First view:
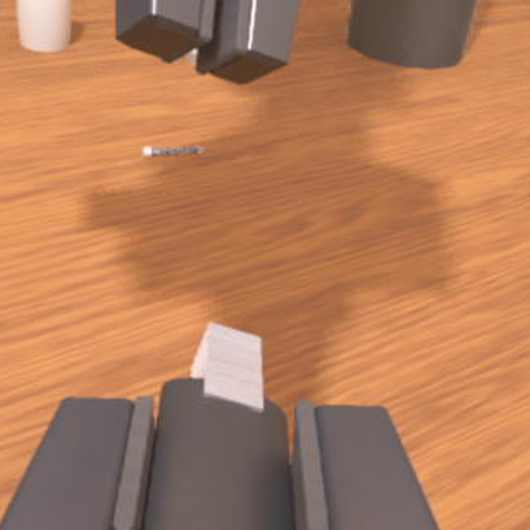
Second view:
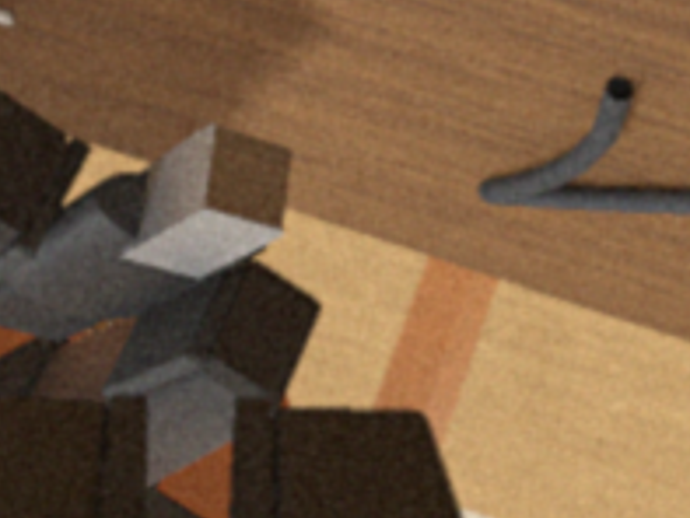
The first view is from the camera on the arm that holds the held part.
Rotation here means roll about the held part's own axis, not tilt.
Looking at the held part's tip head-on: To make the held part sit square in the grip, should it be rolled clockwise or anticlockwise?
Clockwise
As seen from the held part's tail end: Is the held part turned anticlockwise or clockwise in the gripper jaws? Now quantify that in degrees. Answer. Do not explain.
Clockwise, 18°
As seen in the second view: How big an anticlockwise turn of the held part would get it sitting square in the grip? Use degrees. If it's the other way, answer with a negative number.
-18
